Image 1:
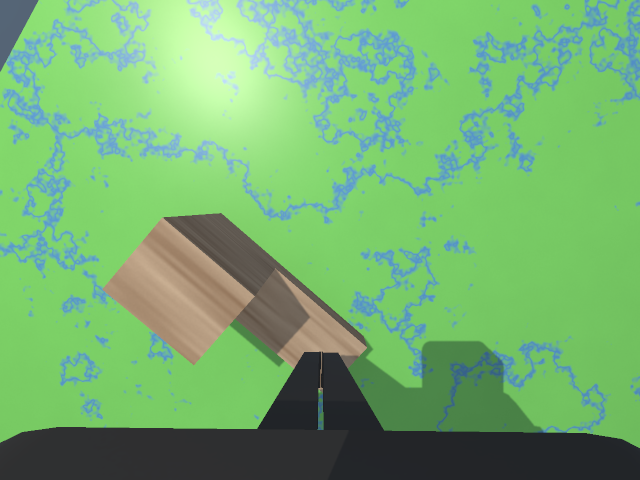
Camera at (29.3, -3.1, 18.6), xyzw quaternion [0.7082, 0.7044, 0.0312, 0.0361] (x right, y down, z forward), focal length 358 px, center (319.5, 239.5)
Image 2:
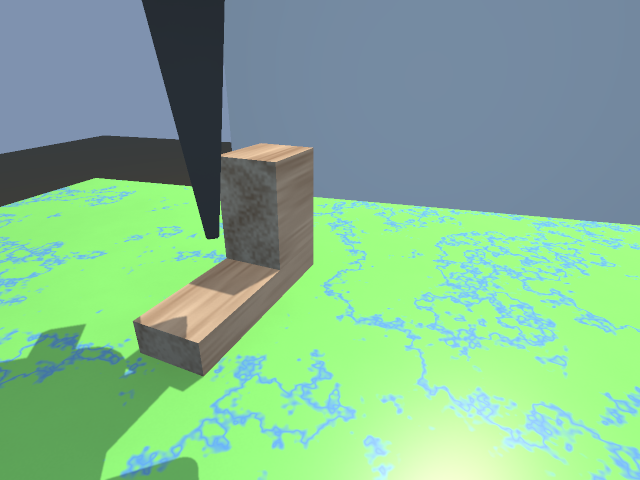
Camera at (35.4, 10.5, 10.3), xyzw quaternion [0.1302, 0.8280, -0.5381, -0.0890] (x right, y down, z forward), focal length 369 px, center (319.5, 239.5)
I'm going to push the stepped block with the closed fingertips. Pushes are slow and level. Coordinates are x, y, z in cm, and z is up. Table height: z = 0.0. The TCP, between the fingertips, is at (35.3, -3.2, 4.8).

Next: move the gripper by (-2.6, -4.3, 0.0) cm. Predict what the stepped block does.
It slides along with almost no turn.

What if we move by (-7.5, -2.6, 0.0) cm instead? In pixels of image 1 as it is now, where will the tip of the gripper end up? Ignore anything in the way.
(250, 166)

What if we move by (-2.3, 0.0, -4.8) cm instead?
(321, 276)
